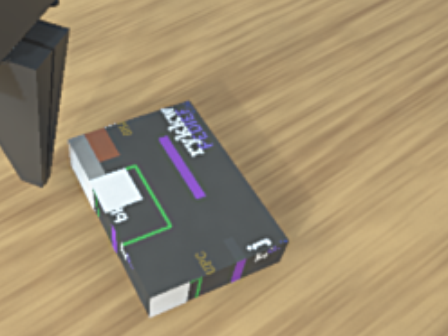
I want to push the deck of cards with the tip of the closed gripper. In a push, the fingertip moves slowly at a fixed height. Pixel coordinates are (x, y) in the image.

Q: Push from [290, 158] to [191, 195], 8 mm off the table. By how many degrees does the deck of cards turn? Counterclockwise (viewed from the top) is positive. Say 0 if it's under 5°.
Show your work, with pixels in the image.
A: In the image, it goes mostly left.
The center of mass is at [171, 199].
The push's line passes through the center of mass.
Pushing left, through the center of mass, slides it with almost no turn.
Answer: 0
